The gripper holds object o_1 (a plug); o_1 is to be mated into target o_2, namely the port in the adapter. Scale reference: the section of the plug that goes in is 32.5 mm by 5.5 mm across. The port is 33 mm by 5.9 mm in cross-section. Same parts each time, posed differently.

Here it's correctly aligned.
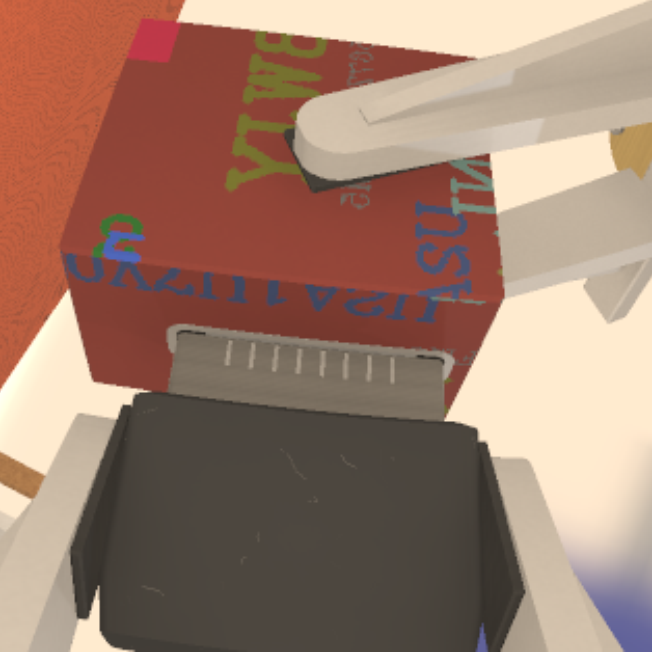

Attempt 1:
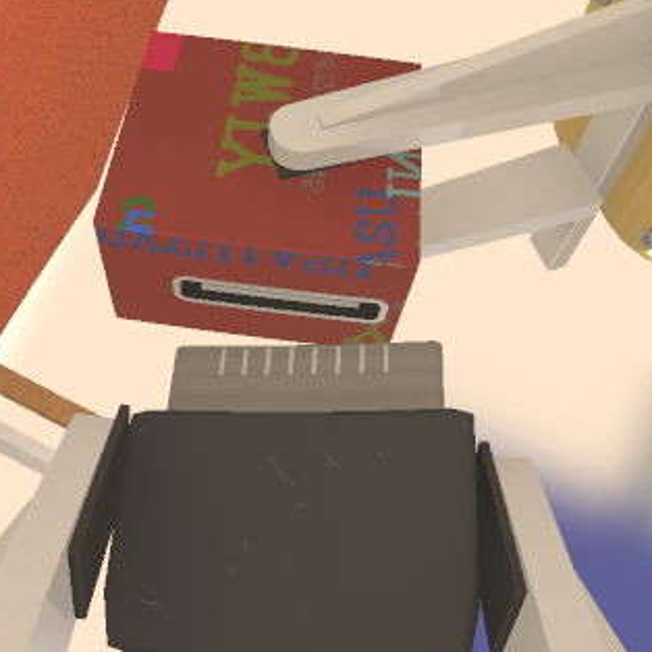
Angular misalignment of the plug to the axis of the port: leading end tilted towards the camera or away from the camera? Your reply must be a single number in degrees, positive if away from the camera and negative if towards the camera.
+1

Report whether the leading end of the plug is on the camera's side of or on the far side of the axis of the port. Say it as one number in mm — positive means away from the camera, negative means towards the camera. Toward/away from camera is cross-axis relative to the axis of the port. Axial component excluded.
-27

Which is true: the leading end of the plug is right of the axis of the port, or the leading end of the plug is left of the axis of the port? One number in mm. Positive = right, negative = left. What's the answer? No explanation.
+5

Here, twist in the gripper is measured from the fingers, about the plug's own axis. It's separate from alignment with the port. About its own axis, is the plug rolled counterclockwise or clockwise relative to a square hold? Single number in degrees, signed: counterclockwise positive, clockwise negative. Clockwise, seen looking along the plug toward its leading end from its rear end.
+14

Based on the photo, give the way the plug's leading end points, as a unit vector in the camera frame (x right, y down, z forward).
[0.04, -0.75, 0.66]

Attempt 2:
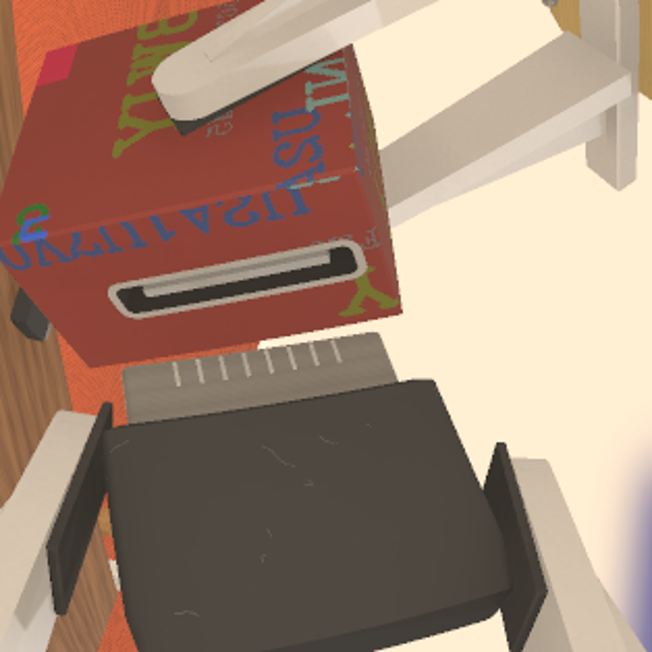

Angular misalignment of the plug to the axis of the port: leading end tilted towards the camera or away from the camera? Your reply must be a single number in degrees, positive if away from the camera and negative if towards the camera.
+4

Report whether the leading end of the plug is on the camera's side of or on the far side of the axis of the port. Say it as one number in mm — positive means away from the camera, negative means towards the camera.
0

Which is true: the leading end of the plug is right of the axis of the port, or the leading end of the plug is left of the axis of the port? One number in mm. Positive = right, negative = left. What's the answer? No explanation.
+2

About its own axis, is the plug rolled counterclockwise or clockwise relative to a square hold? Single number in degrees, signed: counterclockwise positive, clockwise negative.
+1

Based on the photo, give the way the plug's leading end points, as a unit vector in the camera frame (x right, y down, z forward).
[-0.27, -0.61, 0.74]

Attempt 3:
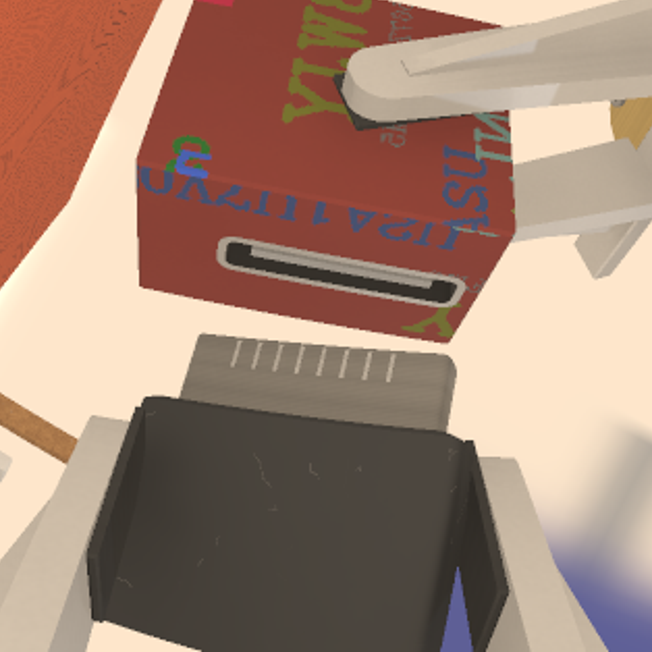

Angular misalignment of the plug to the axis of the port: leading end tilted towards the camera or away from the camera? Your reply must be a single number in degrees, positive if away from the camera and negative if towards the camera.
-7

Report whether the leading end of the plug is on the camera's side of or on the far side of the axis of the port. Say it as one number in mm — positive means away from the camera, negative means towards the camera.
-9

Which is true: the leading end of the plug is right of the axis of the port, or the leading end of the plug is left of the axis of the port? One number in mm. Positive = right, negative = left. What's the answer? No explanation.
-1

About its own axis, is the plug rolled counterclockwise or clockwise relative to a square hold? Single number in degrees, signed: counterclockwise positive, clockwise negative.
+24

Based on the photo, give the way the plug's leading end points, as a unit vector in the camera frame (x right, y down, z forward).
[0.22, -0.79, 0.57]

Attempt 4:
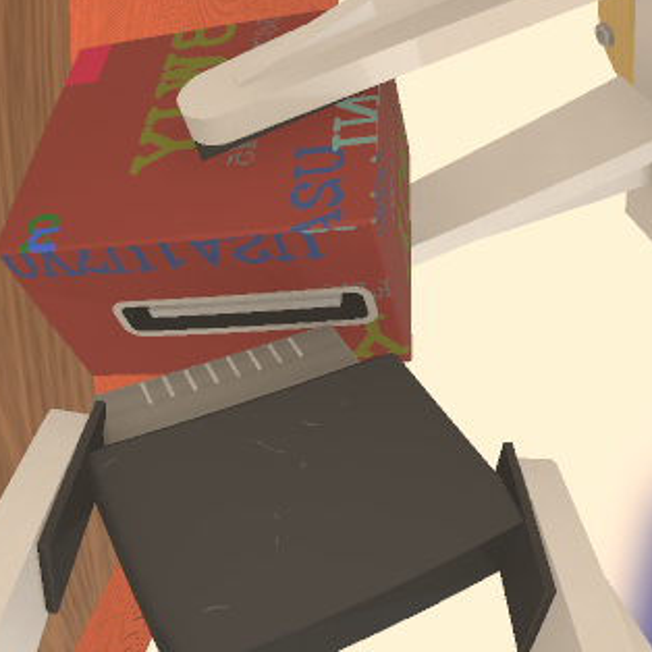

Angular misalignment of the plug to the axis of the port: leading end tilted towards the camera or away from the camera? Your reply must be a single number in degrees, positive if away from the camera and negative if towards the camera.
+17

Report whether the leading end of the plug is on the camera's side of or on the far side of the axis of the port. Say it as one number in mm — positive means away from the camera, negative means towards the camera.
+1

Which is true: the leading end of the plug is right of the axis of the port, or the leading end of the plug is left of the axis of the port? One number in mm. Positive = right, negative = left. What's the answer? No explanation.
-2

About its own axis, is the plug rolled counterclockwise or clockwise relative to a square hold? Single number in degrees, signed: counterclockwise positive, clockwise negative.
+4

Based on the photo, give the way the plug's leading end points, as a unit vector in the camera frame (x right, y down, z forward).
[-0.48, -0.47, 0.74]

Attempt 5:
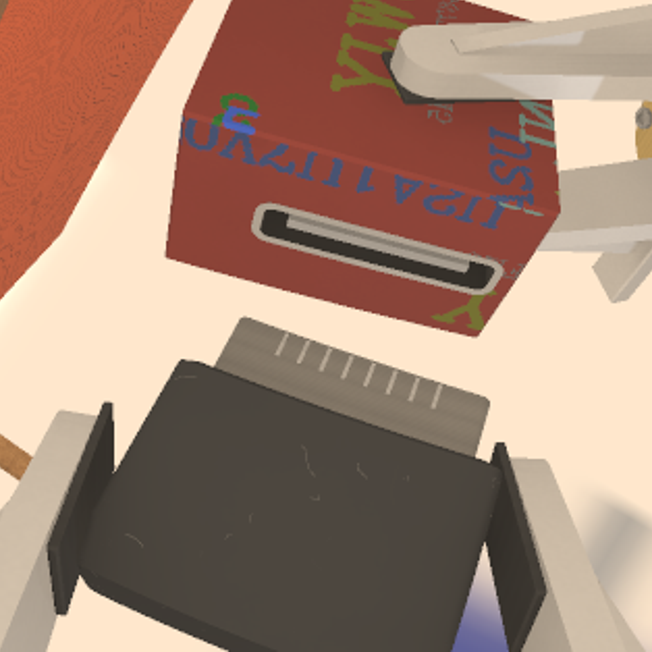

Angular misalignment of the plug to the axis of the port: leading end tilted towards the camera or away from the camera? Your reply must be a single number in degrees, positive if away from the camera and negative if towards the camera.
+2

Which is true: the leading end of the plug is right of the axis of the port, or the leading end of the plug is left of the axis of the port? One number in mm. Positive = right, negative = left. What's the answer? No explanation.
0

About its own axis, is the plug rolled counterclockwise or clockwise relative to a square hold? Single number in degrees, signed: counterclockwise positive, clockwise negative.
+2

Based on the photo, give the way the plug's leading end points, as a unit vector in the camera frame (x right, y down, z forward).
[0.34, -0.61, 0.72]

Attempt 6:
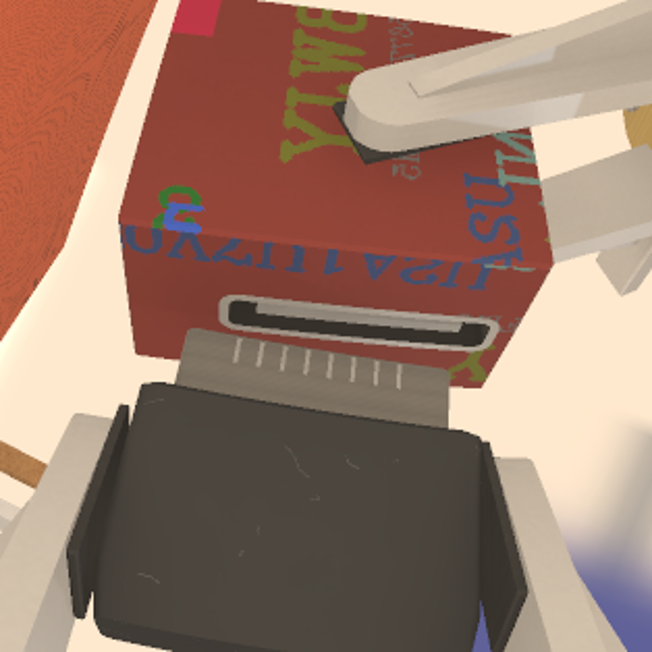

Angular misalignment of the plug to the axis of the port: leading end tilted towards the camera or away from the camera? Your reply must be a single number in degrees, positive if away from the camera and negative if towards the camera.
+4

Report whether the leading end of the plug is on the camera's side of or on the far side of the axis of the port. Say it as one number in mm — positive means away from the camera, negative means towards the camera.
+1

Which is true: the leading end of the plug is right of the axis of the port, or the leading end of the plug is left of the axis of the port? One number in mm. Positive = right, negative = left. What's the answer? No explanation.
-5

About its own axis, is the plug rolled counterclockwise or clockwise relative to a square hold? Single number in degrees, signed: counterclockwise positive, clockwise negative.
-2

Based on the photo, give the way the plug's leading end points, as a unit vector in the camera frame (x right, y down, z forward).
[0.09, -0.66, 0.74]
